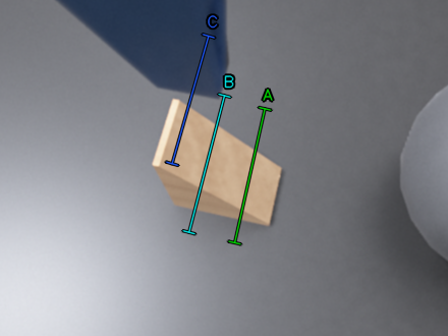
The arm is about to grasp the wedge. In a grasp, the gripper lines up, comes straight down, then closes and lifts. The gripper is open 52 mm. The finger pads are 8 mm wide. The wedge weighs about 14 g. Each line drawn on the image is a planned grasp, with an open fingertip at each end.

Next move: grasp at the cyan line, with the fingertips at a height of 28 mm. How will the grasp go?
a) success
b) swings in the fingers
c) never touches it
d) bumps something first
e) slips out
a
